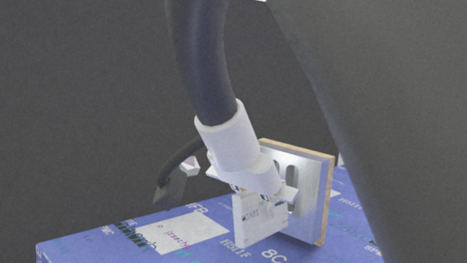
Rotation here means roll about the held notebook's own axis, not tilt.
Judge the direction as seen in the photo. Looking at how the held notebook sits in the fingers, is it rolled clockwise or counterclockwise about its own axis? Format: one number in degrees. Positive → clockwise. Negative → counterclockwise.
-11.1
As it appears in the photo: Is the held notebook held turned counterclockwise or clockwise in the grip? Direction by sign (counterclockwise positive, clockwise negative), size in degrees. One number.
11.1
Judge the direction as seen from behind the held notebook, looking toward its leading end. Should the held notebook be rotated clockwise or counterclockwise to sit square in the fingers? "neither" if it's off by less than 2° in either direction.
Clockwise
